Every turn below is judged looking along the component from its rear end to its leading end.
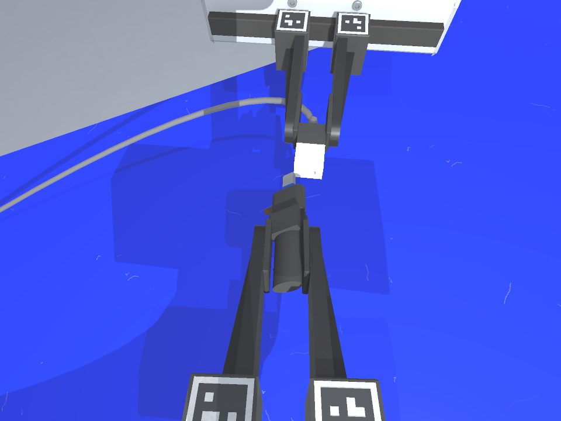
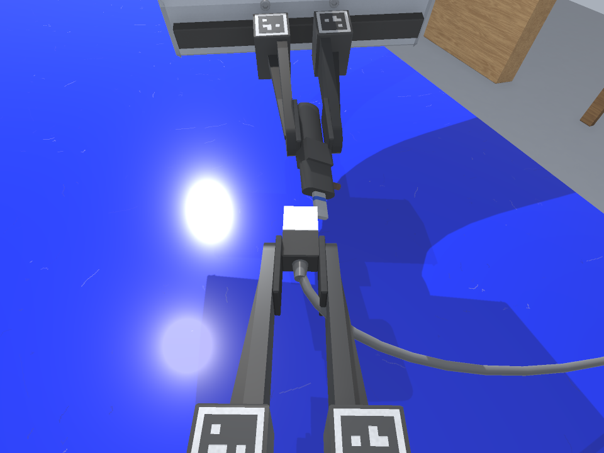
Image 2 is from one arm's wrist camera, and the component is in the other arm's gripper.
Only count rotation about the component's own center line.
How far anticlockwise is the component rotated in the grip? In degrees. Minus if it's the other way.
31
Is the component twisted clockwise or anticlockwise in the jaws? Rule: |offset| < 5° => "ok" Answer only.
anticlockwise
